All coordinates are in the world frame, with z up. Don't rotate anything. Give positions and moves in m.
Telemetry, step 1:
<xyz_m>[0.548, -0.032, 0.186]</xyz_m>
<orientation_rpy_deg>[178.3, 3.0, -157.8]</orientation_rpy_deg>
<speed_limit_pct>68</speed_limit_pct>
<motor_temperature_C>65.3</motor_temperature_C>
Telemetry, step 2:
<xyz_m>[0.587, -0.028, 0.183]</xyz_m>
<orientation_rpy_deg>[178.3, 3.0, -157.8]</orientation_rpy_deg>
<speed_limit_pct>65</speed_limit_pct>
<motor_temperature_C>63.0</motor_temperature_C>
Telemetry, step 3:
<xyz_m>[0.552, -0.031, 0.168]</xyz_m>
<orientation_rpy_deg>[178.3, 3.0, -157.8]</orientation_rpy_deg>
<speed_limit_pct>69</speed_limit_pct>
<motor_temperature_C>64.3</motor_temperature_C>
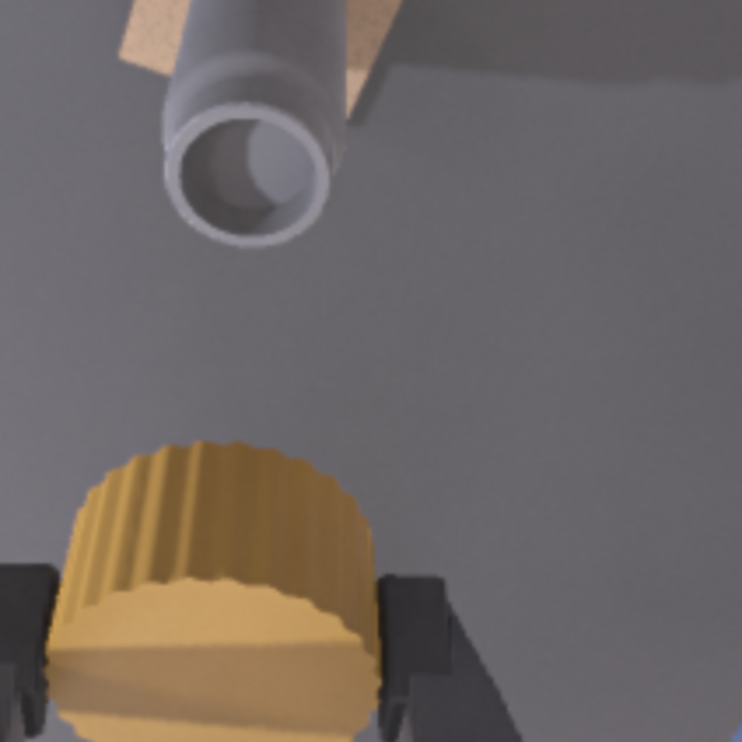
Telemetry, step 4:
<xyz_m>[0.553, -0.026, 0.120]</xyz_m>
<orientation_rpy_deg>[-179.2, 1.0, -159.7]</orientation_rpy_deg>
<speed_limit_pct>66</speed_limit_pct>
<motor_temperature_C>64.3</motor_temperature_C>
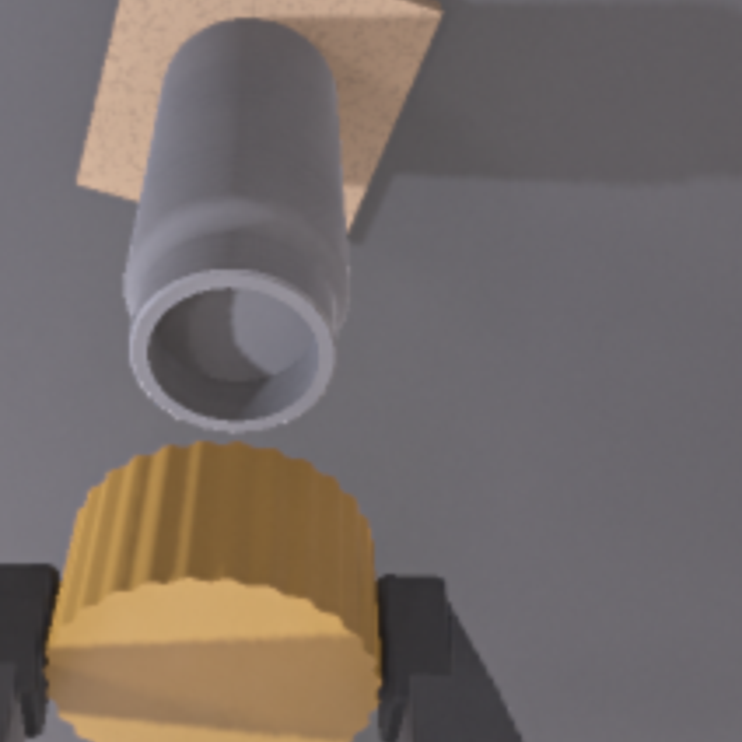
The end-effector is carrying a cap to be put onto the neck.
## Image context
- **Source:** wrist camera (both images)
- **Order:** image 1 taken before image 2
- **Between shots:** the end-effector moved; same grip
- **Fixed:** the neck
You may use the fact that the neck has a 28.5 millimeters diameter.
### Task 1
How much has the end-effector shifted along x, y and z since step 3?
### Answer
[0.001, 0.005, -0.048]
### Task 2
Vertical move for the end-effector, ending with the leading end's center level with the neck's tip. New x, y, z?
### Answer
[0.553, -0.026, 0.086]
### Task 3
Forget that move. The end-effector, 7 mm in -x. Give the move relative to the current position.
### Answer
[-0.007, 0.000, 0.000]
